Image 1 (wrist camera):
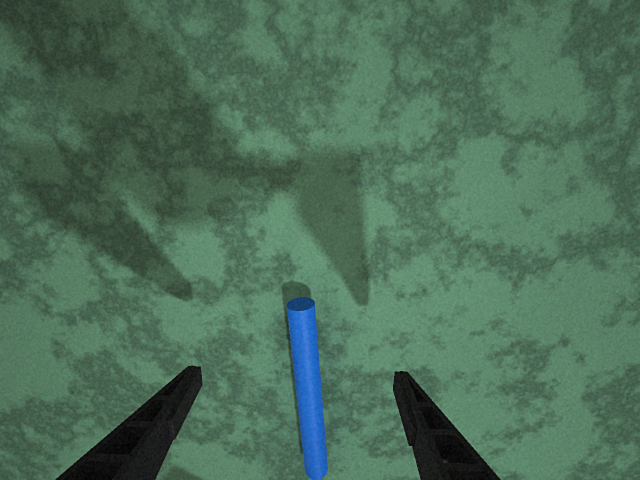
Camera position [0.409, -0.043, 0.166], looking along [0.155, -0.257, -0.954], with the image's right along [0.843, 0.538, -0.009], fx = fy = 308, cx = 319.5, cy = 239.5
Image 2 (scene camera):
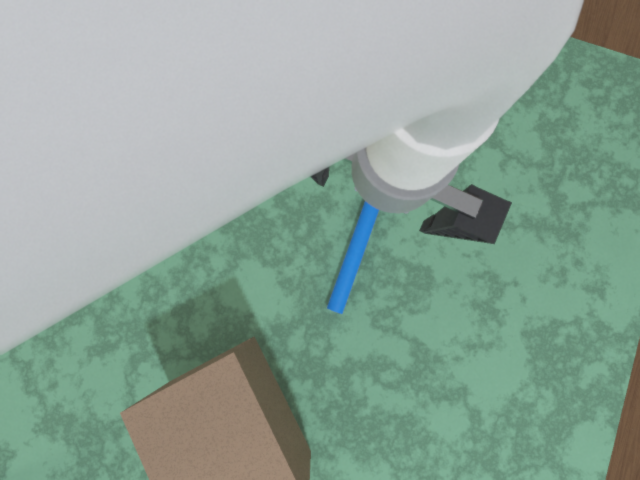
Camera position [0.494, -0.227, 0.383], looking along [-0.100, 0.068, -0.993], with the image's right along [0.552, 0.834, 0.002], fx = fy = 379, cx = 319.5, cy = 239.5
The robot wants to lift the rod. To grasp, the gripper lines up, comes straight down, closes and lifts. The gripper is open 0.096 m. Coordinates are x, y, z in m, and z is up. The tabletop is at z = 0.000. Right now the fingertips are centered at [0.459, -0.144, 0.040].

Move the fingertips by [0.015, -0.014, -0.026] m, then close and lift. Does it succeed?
No

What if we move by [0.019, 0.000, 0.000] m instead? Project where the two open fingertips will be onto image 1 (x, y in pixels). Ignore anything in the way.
[234, 391] and [422, 396]

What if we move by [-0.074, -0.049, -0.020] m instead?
[60, 349] and [228, 354]

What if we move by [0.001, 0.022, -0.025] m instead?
[237, 316] and [408, 321]
